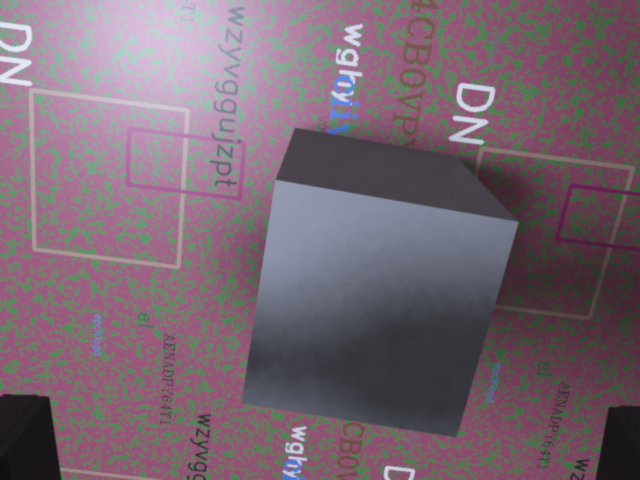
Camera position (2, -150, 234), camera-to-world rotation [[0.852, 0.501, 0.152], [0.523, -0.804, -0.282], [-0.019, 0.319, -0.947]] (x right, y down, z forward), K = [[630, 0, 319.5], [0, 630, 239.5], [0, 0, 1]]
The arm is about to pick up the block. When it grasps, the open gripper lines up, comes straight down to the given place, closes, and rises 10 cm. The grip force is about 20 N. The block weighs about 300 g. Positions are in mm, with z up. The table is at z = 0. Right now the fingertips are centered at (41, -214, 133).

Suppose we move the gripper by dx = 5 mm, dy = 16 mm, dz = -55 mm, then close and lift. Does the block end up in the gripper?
Yes.

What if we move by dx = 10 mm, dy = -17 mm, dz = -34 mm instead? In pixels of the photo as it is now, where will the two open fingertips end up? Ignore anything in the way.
(122, 422) and (532, 429)

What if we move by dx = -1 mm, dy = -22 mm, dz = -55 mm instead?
(101, 374) and (465, 381)

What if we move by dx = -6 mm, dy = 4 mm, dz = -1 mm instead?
(41, 408) and (585, 419)

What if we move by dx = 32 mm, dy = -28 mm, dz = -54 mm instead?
(195, 442) and (548, 449)

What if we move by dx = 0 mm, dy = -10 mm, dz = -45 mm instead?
(113, 360) and (505, 367)
